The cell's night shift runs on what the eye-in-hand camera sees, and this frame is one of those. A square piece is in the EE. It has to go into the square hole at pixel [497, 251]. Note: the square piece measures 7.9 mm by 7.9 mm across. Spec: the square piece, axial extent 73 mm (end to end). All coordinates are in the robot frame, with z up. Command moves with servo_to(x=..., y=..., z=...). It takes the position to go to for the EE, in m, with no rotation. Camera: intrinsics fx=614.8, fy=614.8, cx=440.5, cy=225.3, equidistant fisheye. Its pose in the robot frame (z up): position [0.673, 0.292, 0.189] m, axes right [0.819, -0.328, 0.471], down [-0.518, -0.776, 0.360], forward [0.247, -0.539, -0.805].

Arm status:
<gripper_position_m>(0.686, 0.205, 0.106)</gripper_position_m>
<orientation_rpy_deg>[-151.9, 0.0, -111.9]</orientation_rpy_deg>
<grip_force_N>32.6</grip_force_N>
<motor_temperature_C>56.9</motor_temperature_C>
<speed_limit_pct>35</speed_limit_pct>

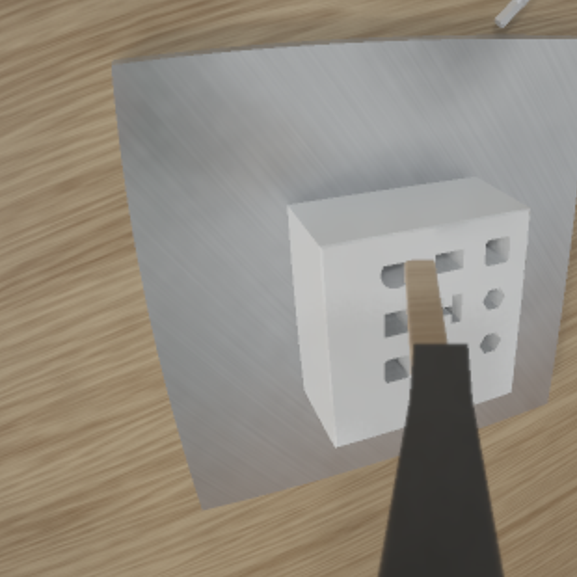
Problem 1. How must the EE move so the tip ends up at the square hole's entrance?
servo_to(x=0.715, y=0.185, z=0.091)
